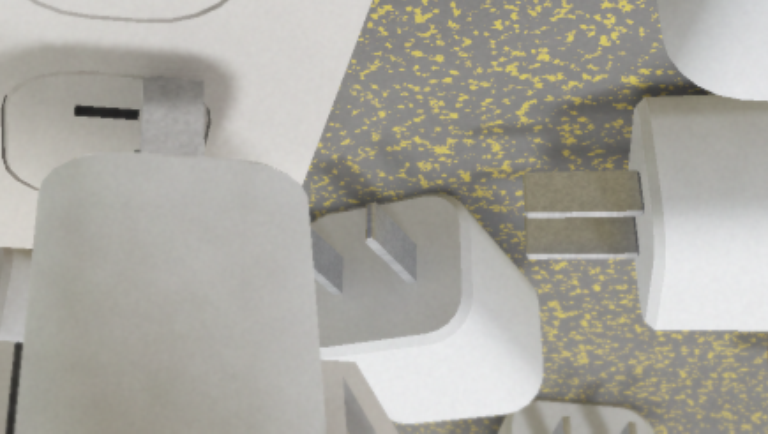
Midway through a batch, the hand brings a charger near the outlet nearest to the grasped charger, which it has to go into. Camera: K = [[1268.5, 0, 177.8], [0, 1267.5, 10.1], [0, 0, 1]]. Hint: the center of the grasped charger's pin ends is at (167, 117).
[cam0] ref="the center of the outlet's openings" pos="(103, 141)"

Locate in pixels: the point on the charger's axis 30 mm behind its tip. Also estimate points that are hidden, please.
(163, 372)
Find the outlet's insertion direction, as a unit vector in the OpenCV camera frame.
[0.02, -0.81, 0.59]
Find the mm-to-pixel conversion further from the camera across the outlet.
4.4
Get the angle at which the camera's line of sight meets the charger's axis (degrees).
51.5°
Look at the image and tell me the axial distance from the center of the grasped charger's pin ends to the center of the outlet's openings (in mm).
1.0 mm
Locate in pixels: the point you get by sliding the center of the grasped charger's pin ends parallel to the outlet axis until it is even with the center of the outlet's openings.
(167, 109)
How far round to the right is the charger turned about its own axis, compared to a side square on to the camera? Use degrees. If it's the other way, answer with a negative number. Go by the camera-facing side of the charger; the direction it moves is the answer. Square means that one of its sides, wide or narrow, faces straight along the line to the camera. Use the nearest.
5.0
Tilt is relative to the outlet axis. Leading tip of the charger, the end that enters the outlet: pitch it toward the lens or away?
Toward the lens
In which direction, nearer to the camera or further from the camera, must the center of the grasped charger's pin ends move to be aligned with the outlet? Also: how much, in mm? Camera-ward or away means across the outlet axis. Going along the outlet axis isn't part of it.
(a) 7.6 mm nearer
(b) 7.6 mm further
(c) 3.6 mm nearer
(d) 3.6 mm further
b
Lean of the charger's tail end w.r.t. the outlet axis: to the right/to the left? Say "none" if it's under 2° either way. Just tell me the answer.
none
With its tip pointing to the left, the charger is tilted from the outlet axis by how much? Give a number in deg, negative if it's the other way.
0.6
